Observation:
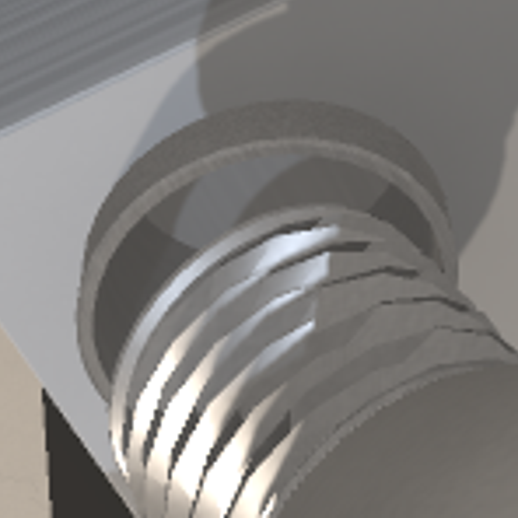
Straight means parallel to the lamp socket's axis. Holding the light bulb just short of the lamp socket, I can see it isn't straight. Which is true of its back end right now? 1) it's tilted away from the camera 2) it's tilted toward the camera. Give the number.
2
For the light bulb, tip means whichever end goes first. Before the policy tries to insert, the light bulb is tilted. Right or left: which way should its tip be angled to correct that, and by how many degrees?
Right, 21 degrees
